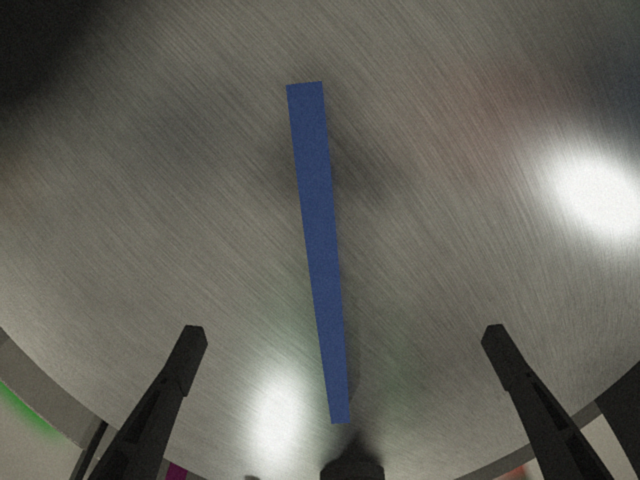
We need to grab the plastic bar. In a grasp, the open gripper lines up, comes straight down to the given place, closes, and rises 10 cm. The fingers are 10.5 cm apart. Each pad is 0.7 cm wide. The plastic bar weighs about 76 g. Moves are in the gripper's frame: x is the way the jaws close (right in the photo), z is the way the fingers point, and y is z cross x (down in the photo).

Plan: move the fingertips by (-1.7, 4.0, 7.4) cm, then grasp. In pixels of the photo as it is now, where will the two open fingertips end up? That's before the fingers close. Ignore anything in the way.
(229, 300) and (393, 303)

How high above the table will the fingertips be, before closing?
1.0 cm

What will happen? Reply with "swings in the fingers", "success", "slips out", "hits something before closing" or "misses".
success

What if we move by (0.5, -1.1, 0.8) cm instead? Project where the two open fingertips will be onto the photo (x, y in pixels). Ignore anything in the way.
(218, 298) and (493, 297)

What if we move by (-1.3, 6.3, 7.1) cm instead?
(239, 330) and (395, 332)

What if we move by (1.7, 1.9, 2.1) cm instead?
(264, 337) and (483, 331)
